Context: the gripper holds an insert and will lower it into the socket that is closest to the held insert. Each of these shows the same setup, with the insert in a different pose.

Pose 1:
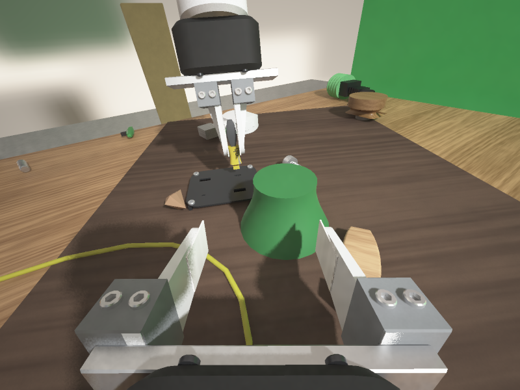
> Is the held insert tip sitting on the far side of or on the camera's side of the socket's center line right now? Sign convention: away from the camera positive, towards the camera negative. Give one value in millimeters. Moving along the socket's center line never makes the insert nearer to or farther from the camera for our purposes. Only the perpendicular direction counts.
0
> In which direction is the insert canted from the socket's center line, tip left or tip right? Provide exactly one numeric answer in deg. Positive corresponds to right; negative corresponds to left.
0.0
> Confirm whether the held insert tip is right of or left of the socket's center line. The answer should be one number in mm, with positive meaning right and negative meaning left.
0
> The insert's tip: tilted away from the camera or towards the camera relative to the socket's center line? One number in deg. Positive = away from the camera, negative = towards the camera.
0.0
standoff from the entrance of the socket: 8 mm

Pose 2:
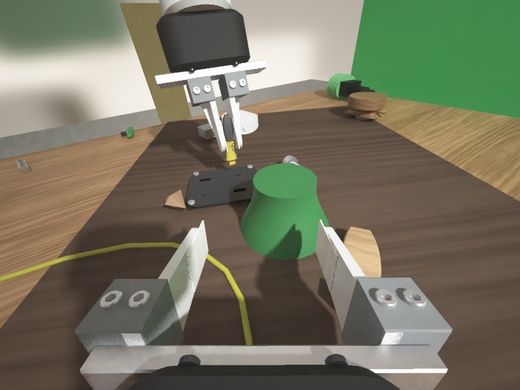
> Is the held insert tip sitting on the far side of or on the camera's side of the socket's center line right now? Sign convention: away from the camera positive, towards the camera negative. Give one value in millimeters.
3
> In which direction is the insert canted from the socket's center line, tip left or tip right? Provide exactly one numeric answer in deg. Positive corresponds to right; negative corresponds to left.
-2.0
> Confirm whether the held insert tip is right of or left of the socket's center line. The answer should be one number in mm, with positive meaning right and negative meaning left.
-4
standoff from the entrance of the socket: 12 mm
